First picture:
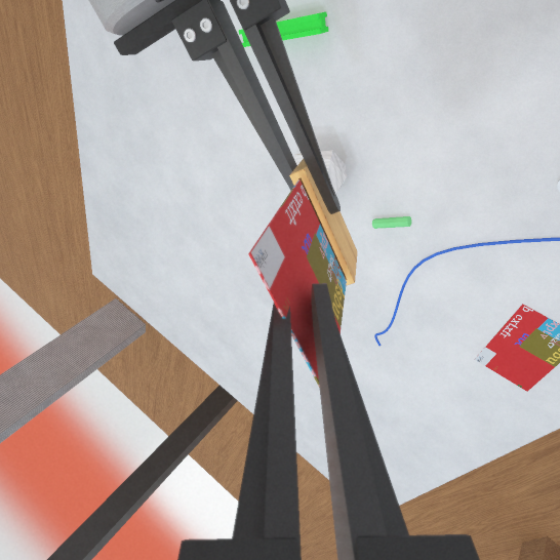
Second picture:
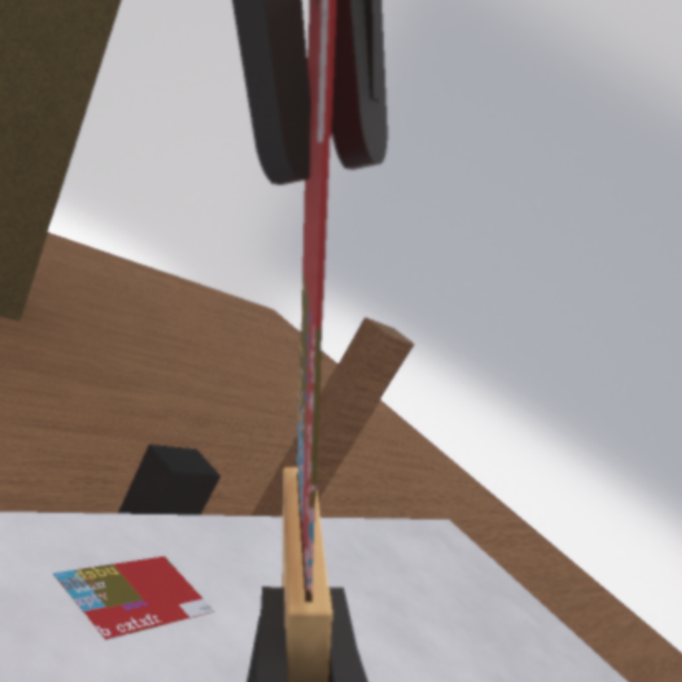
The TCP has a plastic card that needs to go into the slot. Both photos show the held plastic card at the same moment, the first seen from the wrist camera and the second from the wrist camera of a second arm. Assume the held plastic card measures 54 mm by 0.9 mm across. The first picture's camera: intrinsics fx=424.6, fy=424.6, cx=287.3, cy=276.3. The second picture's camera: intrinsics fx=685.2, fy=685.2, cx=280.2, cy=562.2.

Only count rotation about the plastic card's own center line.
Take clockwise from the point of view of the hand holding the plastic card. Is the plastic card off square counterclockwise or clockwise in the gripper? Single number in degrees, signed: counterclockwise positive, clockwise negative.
26

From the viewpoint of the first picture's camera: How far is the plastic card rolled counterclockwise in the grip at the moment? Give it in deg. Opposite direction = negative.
26

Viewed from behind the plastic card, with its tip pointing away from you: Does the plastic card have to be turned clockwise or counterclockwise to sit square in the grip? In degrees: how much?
26° clockwise

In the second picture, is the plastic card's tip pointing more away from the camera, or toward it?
Away
